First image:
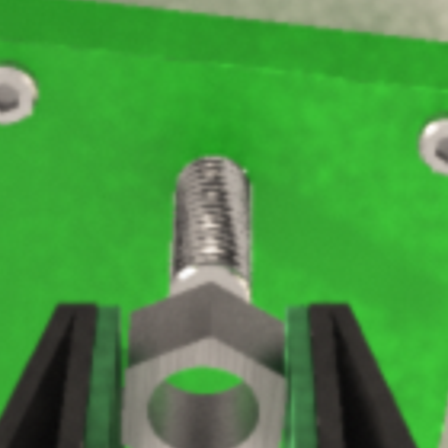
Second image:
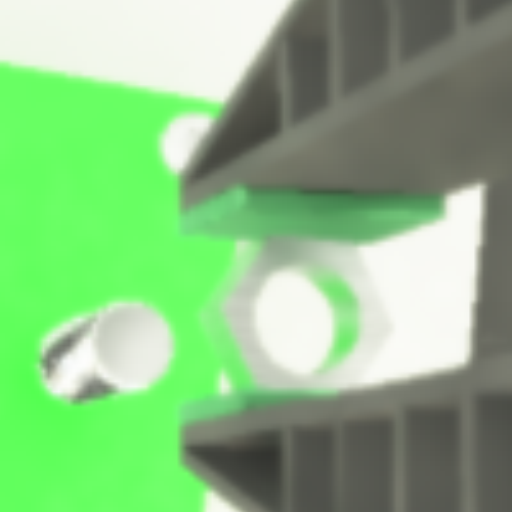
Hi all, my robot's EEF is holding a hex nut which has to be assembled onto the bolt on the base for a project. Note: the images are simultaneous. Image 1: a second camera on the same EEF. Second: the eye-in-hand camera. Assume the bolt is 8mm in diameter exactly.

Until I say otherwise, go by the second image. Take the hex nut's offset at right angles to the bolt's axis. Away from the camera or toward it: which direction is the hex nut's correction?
Toward the camera.

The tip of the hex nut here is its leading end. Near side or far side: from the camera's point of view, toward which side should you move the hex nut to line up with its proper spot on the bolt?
Near side

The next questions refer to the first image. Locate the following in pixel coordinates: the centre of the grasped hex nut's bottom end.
(204, 351)

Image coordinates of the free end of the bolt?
(209, 300)

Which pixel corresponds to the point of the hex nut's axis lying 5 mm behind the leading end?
(203, 395)

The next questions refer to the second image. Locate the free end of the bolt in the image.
(132, 344)

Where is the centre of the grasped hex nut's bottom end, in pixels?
(282, 326)

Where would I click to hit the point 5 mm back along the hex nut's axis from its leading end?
(301, 320)

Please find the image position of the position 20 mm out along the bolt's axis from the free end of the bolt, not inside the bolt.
(204, 319)

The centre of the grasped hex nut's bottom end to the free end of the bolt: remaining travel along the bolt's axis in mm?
16.4 mm

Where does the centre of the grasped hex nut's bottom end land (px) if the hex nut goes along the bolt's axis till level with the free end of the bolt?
(218, 346)

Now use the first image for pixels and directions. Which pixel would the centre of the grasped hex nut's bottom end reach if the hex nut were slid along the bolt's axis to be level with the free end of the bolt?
(208, 229)

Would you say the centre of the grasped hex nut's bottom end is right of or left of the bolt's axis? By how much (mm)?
left, 0.3 mm

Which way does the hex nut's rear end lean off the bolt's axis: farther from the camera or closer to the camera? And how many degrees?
farther, 2°

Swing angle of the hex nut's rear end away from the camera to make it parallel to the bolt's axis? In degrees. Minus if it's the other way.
-2
